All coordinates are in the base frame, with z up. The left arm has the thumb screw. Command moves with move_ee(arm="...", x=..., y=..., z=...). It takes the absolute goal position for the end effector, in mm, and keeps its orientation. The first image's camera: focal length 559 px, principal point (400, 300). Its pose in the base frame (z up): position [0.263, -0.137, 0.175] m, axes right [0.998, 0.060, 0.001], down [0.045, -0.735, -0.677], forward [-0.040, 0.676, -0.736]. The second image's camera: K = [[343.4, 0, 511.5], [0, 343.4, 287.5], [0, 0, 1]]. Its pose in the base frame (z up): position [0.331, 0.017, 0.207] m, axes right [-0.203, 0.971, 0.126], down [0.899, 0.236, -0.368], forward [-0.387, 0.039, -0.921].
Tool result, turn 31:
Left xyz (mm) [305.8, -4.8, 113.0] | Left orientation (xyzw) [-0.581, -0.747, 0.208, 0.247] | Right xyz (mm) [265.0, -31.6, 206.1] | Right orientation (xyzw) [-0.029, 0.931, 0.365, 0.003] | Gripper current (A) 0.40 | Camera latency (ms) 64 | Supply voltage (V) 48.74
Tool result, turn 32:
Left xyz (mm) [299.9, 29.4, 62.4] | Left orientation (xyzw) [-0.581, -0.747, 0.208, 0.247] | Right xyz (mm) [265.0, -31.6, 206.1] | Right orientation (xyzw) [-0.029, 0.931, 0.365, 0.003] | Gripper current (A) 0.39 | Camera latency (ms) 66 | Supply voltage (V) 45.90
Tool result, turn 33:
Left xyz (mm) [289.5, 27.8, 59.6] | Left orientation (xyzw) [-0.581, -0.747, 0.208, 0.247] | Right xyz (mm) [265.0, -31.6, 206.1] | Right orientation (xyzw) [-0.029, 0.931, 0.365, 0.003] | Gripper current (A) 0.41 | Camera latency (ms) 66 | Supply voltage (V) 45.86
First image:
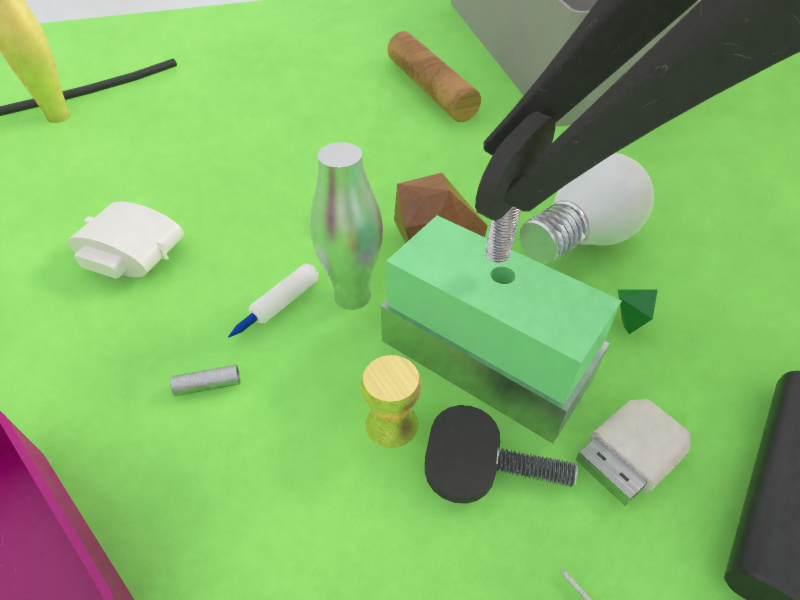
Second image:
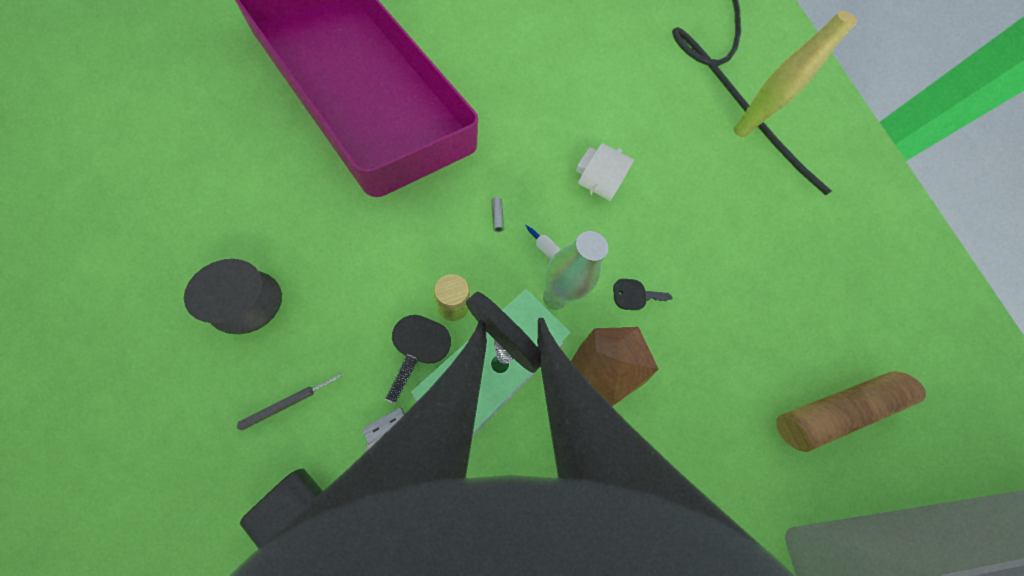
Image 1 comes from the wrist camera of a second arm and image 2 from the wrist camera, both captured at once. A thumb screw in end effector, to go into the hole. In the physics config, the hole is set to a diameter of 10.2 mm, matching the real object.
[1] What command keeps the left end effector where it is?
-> move_ee(arm="left", x=289.5, y=27.8, z=59.6)
